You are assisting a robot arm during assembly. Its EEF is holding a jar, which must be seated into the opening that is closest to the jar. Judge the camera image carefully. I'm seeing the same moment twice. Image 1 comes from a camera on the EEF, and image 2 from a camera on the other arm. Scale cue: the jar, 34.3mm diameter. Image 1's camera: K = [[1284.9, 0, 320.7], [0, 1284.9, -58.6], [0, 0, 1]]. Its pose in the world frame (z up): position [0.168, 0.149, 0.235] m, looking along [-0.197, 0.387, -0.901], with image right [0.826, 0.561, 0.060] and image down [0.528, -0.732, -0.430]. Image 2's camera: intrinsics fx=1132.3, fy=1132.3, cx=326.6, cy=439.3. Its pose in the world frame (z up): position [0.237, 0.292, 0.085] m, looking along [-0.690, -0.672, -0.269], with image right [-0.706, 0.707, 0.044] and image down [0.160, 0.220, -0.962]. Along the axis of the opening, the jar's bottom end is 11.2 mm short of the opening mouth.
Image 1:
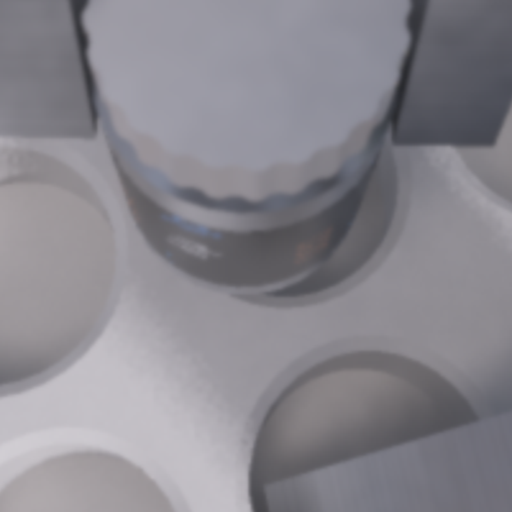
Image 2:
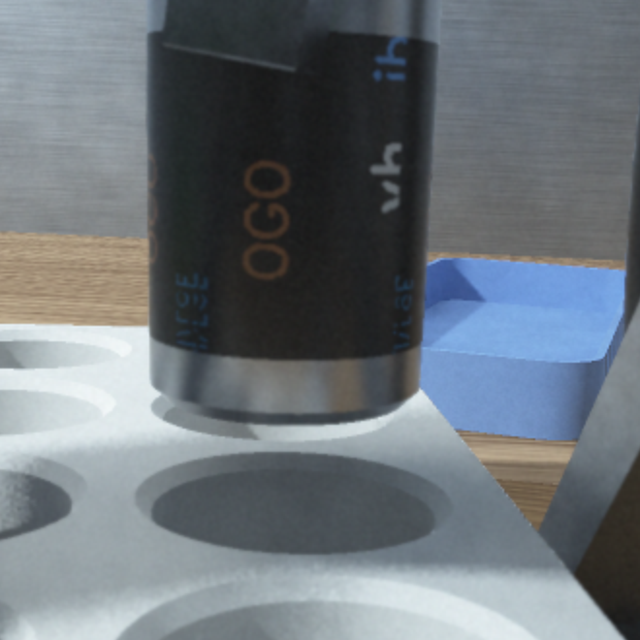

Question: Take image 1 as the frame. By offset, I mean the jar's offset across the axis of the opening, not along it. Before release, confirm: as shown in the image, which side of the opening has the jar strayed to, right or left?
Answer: Left
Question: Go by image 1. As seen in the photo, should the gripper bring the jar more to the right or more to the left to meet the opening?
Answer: It should bring it more to the right.
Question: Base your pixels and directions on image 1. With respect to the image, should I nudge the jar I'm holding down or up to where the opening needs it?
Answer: up
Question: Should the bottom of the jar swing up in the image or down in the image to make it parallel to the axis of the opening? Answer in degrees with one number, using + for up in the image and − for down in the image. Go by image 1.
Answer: -1
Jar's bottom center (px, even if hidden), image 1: (244, 177)
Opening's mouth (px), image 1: (285, 177)
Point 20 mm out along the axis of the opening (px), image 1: (290, 140)
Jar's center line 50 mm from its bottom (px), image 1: (247, 62)
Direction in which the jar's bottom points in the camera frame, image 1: [-0.06, 0.42, 0.91]
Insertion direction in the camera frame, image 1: [-0.06, 0.43, 0.90]
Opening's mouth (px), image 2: (294, 496)
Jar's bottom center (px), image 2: (285, 395)
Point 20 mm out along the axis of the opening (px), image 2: (300, 338)
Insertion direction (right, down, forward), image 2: [-0.04, 0.96, 0.27]
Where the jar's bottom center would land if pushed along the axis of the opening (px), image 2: (282, 479)
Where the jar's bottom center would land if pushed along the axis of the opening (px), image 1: (244, 196)
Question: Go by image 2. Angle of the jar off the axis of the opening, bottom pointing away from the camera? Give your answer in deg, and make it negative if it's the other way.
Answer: 0
